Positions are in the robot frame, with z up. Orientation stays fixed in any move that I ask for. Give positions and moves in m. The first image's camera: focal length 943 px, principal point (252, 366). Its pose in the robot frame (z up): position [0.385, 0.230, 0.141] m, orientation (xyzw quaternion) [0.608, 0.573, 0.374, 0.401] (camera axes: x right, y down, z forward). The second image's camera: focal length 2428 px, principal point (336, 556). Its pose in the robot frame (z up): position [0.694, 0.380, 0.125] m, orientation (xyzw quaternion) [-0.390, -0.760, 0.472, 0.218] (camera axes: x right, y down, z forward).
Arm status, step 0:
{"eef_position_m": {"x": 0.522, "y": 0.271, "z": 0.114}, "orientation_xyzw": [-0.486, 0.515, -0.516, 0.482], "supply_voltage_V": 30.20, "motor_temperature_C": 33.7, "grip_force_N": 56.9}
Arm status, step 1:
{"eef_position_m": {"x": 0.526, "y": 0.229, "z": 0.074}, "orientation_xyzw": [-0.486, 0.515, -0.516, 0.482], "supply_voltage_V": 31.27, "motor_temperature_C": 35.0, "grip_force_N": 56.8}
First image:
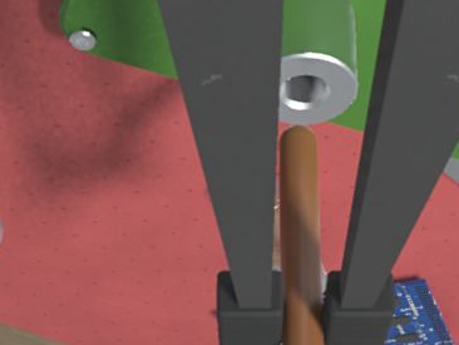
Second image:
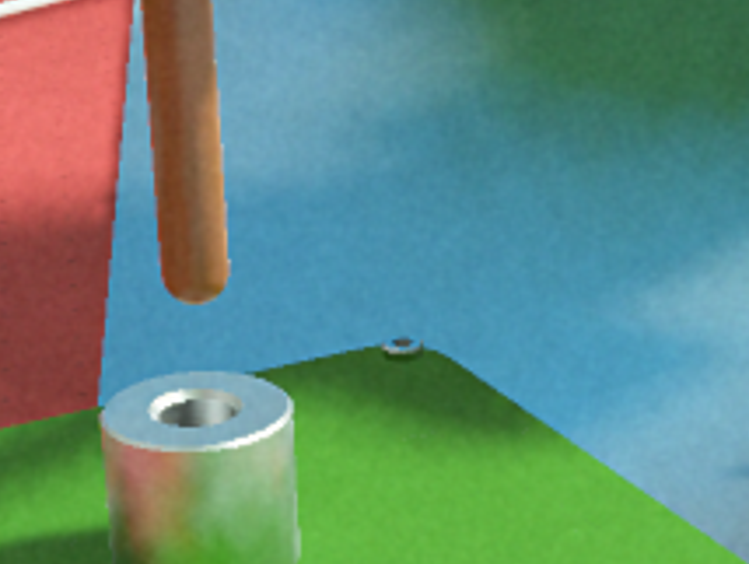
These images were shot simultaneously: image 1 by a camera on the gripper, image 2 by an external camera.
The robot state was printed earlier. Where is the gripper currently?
{"x": 0.526, "y": 0.229, "z": 0.074}
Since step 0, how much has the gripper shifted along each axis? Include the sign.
{"x": 0.004, "y": -0.042, "z": -0.040}
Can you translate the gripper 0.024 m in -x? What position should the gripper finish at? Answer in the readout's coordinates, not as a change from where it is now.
{"x": 0.502, "y": 0.229, "z": 0.074}
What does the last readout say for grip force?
56.8 N
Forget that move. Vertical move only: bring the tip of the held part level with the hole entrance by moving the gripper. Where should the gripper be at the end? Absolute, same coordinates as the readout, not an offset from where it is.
{"x": 0.526, "y": 0.229, "z": 0.064}
